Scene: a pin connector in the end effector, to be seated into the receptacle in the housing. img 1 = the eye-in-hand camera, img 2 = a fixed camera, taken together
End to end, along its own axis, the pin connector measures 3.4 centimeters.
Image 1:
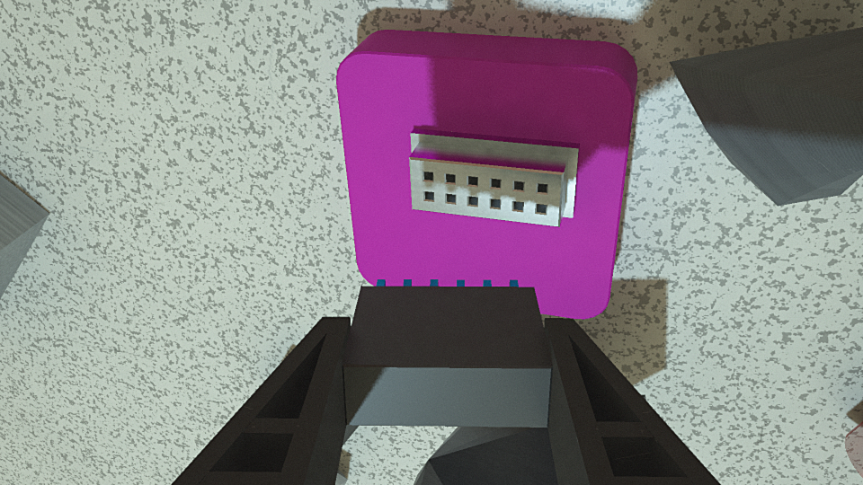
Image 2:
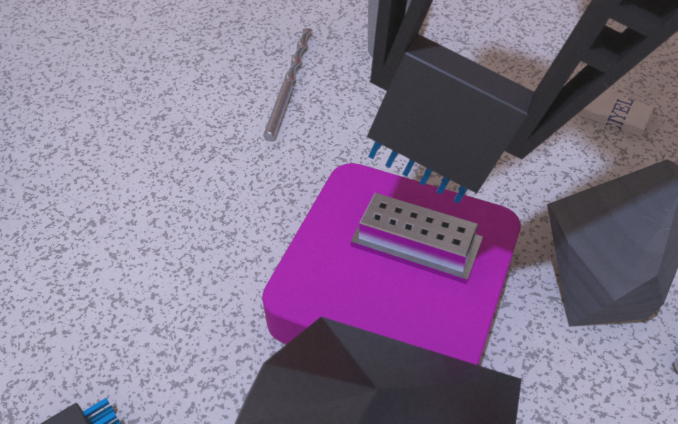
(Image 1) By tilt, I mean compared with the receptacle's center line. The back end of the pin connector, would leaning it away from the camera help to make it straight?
Yes

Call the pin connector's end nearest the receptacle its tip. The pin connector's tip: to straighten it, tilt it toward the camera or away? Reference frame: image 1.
Toward, by 15°.

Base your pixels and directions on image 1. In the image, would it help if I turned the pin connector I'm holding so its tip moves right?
Yes

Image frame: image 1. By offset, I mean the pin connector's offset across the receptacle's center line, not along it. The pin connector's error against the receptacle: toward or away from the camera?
Away

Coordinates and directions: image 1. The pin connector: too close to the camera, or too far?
Too far

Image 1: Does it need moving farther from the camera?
No.
